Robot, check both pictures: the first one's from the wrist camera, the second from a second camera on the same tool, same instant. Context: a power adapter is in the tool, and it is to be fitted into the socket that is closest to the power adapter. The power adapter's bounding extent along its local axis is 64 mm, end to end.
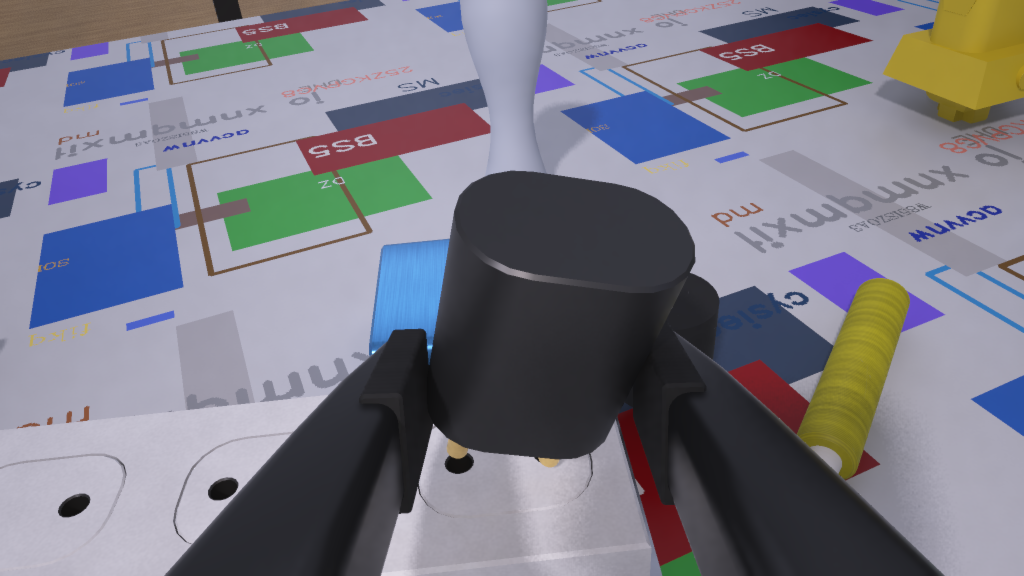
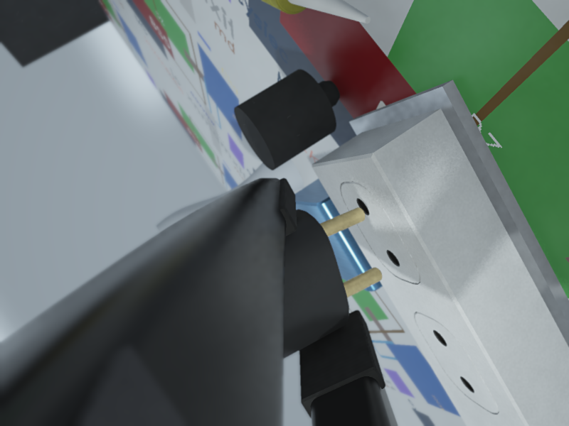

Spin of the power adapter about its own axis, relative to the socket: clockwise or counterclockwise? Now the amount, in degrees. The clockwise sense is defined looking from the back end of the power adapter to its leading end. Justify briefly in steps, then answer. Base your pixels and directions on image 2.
Across its leading end, its midline runs from (359, 207) to (380, 279)
Matched to the socket, that would run from (357, 207) to (382, 279)
So it's rolled about 5° clockwise
Answer: clockwise, 5°

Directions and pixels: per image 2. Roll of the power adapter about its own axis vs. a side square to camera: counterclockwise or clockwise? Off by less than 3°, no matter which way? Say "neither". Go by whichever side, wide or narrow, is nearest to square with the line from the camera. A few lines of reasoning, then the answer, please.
Across its leading end, its midline runs from (359, 207) to (380, 279)
Square to the camera, that would run from (352, 208) to (387, 279)
So it's rolled about 19° clockwise
Answer: clockwise

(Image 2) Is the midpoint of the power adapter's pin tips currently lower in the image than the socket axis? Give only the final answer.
yes

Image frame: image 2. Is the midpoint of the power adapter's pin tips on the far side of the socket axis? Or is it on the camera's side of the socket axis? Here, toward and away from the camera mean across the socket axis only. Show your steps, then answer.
Image 2: leading end at (370, 243), socket at (378, 232)
Image 1: leading end at (502, 454), socket at (503, 457)
Let g be the gap along the axis, d the offset away from image 2's camera, and s the offset downward in image 2
s ≈ 1.3 mm
In image 2 it looks 3.8 mm out along the axis: 0.95 g + 0.3 d = 3.8
In image 1 it looks 0.6 mm out along the axis: 0.68 g + 0.7 d - 0.22 s = 0.6
Solving: g = 5.2 mm, d = -3.8 mm
Answer: camera's side

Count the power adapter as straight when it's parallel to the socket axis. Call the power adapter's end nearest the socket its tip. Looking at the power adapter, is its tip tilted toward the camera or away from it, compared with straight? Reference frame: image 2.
away

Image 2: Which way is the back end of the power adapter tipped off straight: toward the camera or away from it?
The back end is tipped toward the camera.
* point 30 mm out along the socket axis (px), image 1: (492, 349)
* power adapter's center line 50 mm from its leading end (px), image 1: (556, 292)
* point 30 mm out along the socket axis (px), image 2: (298, 288)
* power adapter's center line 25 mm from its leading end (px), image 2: (300, 276)
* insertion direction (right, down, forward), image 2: [0.82, -0.54, 0.18]
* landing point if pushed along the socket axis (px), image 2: (383, 234)
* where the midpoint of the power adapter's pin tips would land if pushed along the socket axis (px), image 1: (504, 472)
